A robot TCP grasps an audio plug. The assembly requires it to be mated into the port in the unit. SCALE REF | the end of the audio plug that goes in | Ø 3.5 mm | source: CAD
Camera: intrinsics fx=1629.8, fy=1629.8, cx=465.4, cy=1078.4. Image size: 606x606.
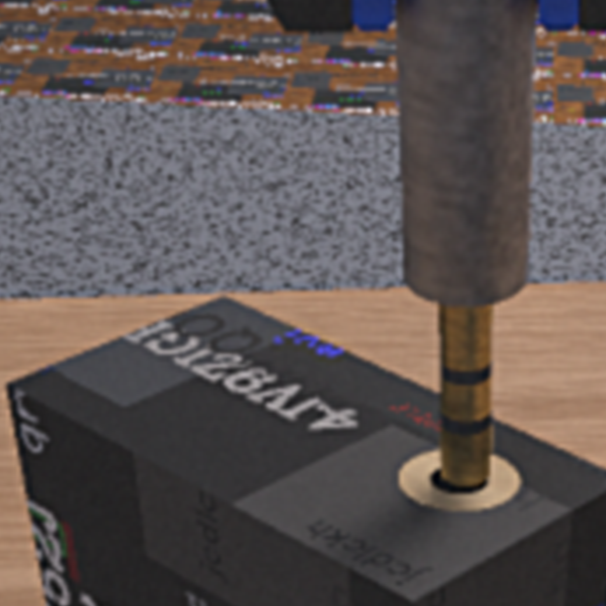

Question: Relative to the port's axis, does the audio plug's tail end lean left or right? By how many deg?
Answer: 2 degrees left
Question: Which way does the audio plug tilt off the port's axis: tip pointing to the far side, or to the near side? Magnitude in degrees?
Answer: 4 degrees to the far side
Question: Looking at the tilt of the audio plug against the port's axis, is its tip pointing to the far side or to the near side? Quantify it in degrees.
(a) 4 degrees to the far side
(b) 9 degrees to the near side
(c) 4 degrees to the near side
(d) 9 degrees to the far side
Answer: a
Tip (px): [465, 477]
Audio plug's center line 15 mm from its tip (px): [465, 259]
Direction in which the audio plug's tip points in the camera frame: [0.00, 0.61, 0.79]
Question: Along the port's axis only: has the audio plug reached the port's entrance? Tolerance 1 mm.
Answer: Yes
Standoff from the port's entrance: 0.2 mm
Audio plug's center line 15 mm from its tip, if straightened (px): [472, 253]
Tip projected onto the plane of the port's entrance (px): [465, 480]
